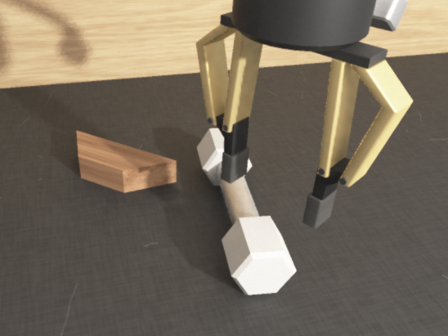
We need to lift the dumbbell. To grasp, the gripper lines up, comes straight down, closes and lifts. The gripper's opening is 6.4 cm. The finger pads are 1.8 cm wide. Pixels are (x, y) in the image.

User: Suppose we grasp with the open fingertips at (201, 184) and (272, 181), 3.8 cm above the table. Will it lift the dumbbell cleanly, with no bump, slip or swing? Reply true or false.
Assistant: false
